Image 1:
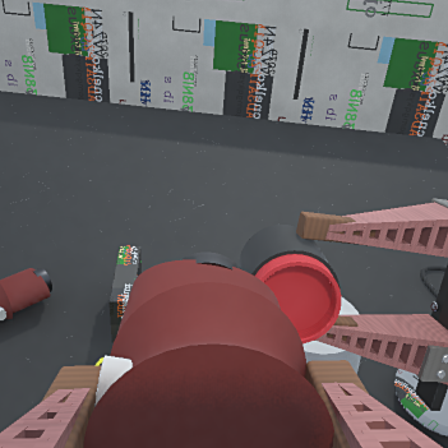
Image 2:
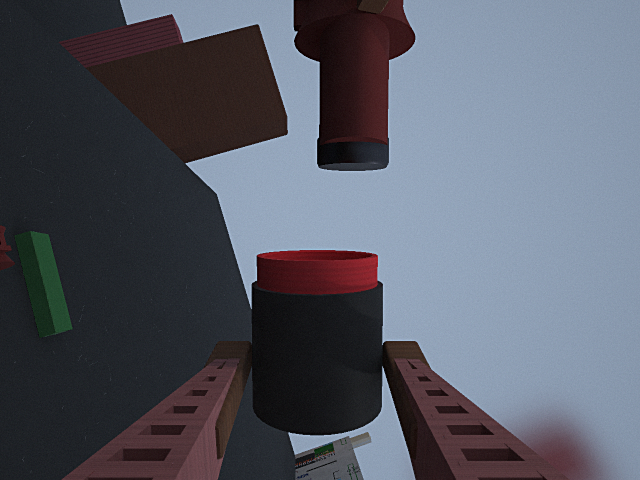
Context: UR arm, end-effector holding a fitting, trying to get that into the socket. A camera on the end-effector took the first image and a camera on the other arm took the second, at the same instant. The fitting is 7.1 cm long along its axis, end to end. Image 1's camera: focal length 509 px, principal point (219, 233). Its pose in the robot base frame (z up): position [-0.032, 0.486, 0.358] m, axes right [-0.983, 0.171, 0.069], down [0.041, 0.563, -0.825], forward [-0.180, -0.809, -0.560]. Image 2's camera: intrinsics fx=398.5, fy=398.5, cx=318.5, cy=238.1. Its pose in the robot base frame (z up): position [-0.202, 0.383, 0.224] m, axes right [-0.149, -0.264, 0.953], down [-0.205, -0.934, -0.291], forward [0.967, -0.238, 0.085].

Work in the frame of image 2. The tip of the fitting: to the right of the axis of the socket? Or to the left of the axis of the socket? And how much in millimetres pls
Right, 11.3 mm
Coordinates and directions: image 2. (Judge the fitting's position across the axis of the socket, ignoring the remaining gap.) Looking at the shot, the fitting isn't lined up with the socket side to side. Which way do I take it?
Left
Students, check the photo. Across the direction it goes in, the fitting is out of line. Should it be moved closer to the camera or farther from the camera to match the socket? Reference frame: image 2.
Closer
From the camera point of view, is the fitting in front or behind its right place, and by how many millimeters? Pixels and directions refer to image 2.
Behind, 37.0 mm
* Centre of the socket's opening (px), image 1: (296, 304)
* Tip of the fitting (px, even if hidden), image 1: (205, 291)
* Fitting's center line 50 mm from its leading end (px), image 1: (208, 386)
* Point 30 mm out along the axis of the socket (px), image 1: (312, 345)
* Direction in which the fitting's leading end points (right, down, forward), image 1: [-0.04, -0.30, 0.95]
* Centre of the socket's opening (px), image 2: (317, 254)
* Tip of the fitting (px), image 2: (352, 167)
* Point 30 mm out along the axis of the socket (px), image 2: (317, 148)
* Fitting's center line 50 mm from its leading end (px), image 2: (354, 29)
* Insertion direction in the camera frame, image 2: [0.00, 1.00, 0.05]
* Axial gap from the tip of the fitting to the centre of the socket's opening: 29.4 mm
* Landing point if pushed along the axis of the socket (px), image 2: (352, 245)
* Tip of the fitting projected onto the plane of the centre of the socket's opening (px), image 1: (205, 258)
